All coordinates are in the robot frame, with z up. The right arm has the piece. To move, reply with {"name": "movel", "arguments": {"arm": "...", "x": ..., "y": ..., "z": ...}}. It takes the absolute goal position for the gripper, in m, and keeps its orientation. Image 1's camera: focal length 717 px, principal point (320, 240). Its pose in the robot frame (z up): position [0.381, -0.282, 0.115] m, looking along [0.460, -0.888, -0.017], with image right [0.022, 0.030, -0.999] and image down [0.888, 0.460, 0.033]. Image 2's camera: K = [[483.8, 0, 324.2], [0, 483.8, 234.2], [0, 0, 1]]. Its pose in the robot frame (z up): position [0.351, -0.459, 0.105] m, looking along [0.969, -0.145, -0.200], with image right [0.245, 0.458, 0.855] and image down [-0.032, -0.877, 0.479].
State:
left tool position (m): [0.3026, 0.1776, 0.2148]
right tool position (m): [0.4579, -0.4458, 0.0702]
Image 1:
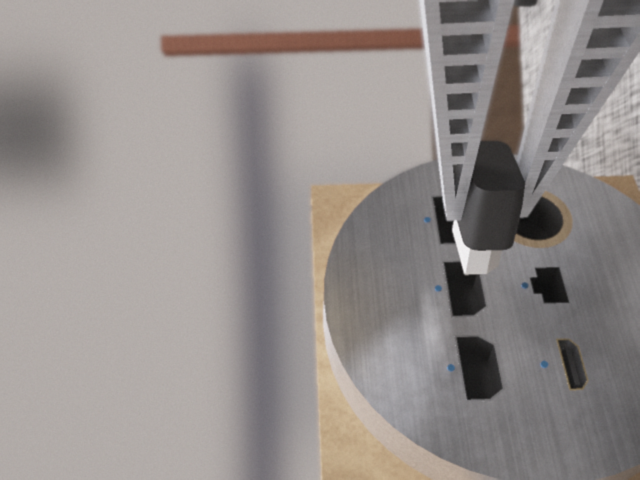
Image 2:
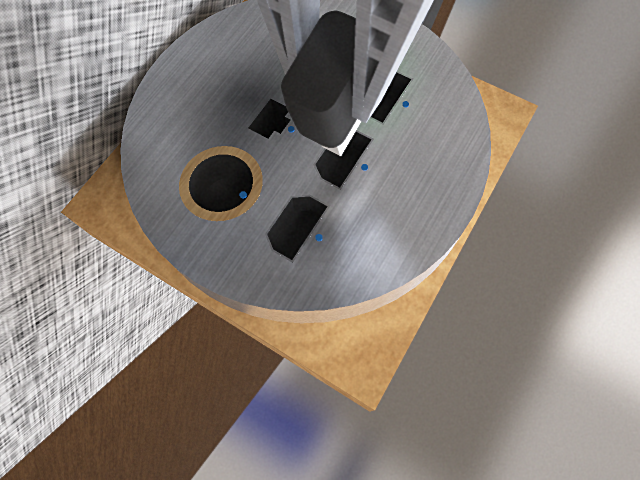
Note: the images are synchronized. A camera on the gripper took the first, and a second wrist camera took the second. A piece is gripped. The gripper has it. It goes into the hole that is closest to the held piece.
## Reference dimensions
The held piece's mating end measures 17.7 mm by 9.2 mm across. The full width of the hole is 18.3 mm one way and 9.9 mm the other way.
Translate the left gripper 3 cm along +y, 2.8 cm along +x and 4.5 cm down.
{"name": "movel", "arguments": {"arm": "left", "x": 0.3306, "y": 0.2076, "z": 0.1698}}
